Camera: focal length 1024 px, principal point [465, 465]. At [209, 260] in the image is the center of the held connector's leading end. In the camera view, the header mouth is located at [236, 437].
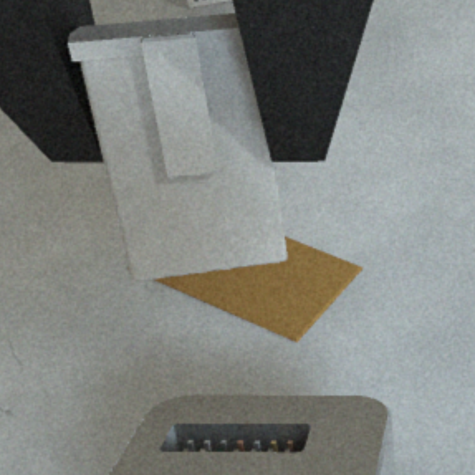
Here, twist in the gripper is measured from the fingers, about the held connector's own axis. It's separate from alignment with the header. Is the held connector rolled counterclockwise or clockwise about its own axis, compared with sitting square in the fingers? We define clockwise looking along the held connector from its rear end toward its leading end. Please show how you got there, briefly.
Across its leading end, its midline runs from [131, 271] to [284, 250]
Square in the fingers, that would run from [135, 261] to [284, 260]
So it's rolled about 18° counterclockwise
So: counterclockwise

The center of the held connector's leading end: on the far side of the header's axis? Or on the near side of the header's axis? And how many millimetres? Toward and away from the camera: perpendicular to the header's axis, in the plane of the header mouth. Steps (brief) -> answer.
Leading end at [209, 260], header at [236, 437]
Gap along the axis ≈ 25.9 mm
Pushed straight in, it lands at [236, 425]
Its miss has a component of 12.4 px to the far side
Scale that way ≈ 3.37 px/mm
Offset = 12.4 / 3.37 = 3.7 mm
So: far side, 3.7 mm

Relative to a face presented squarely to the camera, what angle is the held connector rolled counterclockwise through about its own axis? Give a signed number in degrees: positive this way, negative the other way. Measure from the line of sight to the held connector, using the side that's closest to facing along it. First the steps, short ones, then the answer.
Across its leading end, its midline runs from [131, 271] to [284, 250]
Square to the camera, that would run from [131, 271] to [284, 250]
So it's rolled about 0°
So: 0

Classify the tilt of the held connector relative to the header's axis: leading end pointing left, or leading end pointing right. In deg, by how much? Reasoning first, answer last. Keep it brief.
Leading end at [209, 260]
20 mm back along its center line: [181, 111]
If it were straight, that would be at [184, 109]
The difference has a component of 3.1 px left
At about 8.24 px/mm, that's 3.1 / 8.24 = 0.4 mm
Its rear end leans asin(0.4 / 20) = 1° that way, so its leading end points right
So: right, 1°

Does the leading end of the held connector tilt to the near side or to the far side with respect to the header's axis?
far side

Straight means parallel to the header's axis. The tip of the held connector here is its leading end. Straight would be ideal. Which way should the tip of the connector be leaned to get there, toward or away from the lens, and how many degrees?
Toward the lens, 3°

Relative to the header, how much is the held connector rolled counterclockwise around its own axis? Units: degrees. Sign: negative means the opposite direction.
18

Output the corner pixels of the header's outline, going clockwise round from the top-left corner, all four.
[173, 423], [312, 423], [303, 452], [158, 451]

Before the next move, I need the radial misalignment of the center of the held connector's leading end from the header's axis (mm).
3.7 mm
